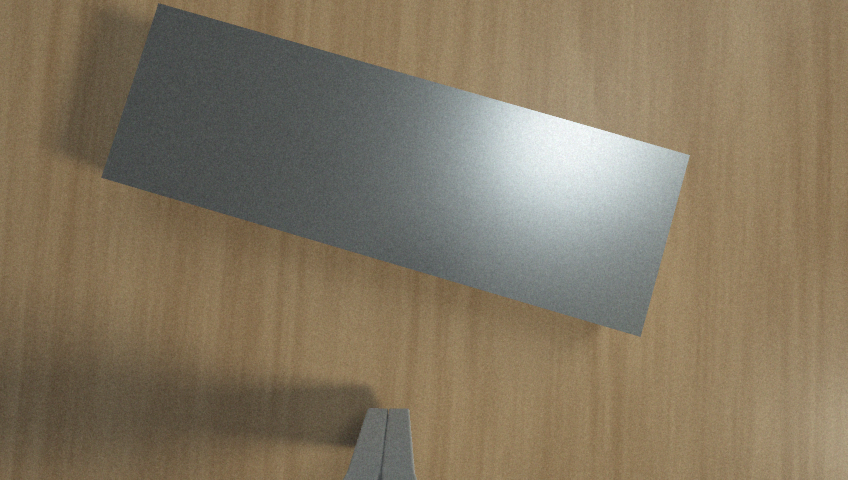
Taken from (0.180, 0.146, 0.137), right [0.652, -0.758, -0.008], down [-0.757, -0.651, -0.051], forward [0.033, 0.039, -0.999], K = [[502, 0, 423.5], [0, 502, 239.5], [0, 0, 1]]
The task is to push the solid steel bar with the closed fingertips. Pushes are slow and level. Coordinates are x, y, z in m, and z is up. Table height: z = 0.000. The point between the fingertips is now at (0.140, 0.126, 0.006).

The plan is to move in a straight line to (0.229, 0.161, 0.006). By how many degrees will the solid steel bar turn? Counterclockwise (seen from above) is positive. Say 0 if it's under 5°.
45
